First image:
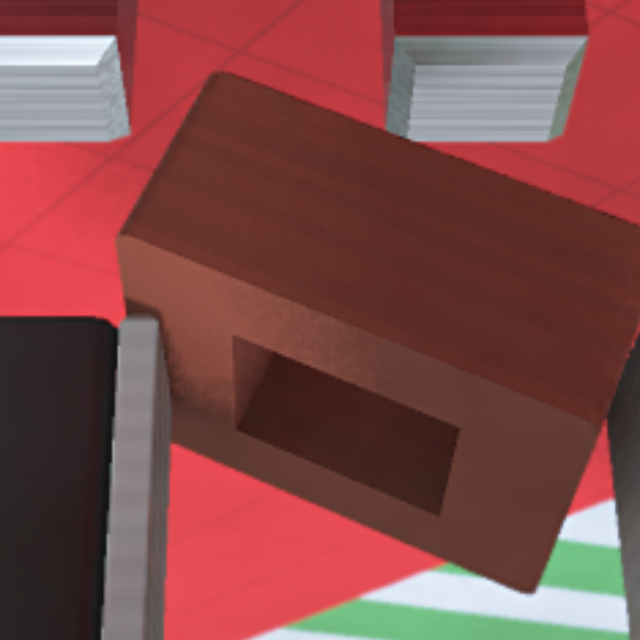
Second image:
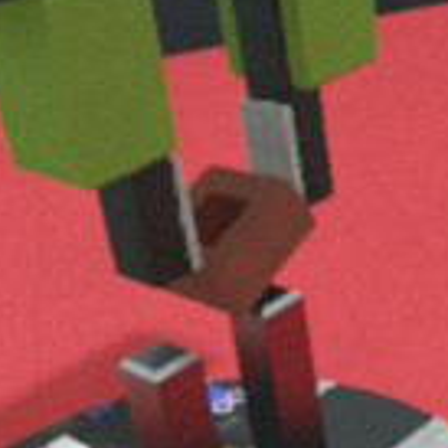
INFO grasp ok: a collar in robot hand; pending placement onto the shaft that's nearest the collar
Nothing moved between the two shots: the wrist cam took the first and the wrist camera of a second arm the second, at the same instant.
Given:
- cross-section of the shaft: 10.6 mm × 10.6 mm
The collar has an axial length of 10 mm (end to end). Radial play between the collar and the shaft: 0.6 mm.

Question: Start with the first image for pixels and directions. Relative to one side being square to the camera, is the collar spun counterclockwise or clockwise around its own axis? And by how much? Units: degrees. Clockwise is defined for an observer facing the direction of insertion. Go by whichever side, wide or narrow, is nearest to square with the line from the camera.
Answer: counterclockwise, 8 degrees

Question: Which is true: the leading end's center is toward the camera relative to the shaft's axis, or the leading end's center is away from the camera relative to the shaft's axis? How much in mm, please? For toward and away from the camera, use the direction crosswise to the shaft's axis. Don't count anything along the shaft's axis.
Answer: toward, 0.5 mm

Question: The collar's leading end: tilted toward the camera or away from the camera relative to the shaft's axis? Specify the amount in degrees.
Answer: away, 5 degrees

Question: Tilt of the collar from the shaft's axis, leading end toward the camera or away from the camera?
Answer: away

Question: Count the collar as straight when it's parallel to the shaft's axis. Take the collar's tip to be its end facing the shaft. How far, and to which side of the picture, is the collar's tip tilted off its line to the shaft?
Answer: 24° to the right
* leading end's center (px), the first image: (415, 261)
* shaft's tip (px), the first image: (483, 105)
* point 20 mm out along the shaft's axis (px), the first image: (509, 442)
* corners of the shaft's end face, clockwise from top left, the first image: (415, 65), (566, 65), (547, 141), (406, 141)
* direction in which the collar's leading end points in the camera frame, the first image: [0.41, -0.74, 0.53]
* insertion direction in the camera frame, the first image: [0.00, -0.83, 0.55]
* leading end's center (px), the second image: (238, 257)
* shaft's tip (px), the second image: (263, 294)
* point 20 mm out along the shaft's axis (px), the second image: (247, 198)
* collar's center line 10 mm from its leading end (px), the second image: (212, 220)
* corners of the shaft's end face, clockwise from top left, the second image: (233, 297), (264, 280), (294, 290), (262, 309)
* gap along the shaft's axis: 9.9 mm
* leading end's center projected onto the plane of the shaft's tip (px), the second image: (247, 303)
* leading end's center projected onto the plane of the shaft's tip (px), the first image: (408, 104)

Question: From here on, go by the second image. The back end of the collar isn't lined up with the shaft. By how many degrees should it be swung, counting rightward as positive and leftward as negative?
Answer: +20°

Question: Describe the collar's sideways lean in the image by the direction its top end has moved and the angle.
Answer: Left, 20°
